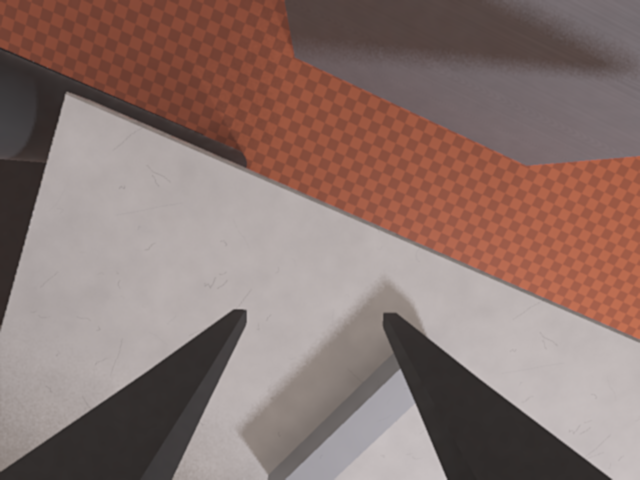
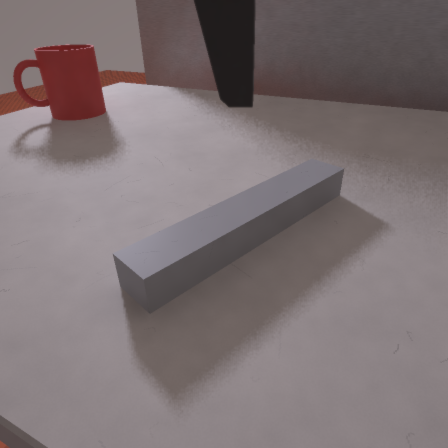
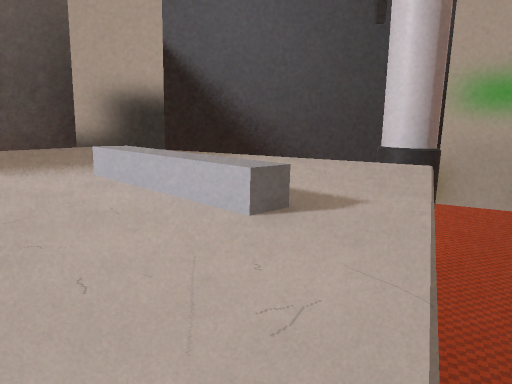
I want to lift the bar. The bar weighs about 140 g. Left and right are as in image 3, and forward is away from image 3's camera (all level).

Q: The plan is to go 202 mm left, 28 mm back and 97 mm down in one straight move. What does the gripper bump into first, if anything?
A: Nothing
